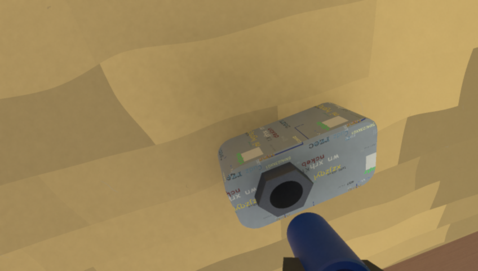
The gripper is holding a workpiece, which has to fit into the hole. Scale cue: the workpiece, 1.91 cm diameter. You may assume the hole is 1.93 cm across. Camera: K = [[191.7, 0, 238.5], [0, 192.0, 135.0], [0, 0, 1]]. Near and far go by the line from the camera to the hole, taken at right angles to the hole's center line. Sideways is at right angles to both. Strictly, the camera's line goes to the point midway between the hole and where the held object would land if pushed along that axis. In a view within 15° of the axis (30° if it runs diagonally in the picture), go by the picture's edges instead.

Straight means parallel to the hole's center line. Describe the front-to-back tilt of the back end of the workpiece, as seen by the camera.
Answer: Leaning toward the camera
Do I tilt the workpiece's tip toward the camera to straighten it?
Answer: Yes.
